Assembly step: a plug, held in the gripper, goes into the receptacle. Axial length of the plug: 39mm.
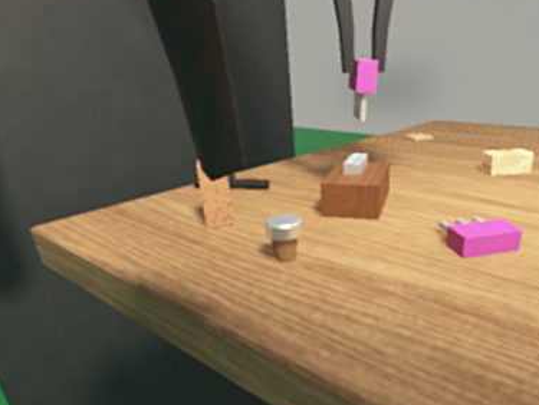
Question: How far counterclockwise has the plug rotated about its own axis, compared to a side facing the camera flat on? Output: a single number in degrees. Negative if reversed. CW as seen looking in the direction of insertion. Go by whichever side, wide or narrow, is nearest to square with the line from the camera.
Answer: +10.5

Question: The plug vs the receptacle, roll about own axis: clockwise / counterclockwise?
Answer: counterclockwise

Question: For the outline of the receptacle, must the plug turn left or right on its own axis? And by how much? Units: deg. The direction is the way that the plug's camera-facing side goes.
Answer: left, 19.5 degrees

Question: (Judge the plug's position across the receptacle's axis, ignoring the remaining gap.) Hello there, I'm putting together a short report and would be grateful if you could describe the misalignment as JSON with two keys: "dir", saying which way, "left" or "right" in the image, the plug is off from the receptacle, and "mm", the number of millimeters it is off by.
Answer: {"dir": "right", "mm": 2}

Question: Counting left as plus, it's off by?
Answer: -2 mm

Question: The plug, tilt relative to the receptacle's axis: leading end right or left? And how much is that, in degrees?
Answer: left, 4.5 degrees

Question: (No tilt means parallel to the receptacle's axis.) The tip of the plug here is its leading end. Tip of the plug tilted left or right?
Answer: Left

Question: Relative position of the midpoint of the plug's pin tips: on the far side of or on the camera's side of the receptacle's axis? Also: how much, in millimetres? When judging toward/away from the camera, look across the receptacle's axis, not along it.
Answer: Can't tell exactly from this view: probably between 8 mm to the camera's side and 14 mm to the far side. A closer look or another angle would help.

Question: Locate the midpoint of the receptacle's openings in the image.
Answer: [356, 158]

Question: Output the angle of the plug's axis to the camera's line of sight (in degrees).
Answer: 82.5 degrees

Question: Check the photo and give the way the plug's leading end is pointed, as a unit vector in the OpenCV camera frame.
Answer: [-0.06, 0.90, 0.43]

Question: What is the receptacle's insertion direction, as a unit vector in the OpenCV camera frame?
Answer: [0.02, 0.90, 0.43]

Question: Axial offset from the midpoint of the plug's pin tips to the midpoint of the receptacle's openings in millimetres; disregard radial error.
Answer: 30 mm

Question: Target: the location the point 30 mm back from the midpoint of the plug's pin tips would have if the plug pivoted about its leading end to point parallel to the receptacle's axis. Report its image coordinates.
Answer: [358, 73]

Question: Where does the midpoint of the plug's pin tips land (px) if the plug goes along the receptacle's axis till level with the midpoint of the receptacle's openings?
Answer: [359, 159]
